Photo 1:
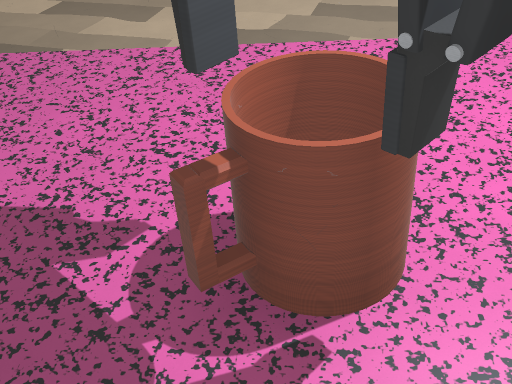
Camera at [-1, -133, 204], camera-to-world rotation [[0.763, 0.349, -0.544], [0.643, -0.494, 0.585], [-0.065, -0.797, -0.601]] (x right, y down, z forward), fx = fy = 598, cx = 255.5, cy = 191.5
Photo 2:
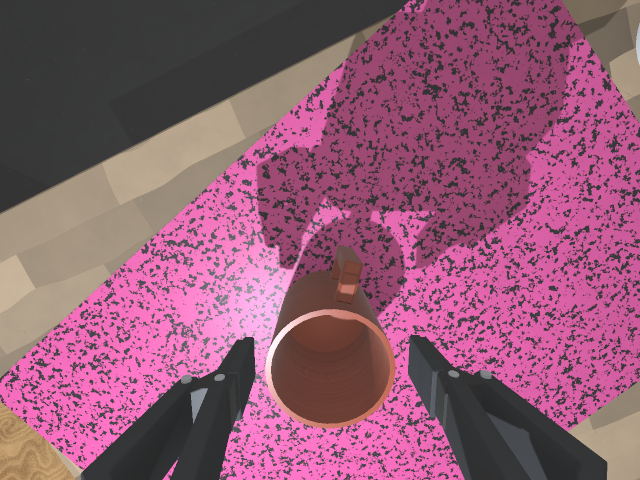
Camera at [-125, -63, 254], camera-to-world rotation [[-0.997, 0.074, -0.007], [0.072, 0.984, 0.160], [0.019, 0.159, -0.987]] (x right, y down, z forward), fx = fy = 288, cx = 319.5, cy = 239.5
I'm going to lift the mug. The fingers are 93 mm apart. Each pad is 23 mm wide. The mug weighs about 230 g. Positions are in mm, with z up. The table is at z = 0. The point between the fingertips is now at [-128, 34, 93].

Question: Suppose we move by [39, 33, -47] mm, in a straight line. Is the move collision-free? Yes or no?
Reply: No

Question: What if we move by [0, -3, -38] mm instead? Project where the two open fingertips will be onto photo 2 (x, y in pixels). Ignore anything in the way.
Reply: [265, 324] and [391, 323]

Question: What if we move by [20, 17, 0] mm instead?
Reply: [225, 385] and [377, 383]

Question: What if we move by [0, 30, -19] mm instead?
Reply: [265, 381] and [400, 379]

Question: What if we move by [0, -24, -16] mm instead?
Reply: [255, 309] and [399, 307]

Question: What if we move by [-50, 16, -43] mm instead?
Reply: [334, 339] and [455, 337]

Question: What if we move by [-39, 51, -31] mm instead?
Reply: [323, 393] and [448, 391]

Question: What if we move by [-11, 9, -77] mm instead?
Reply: [286, 315] and [392, 314]

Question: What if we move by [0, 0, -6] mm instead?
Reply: [256, 352] and [405, 350]
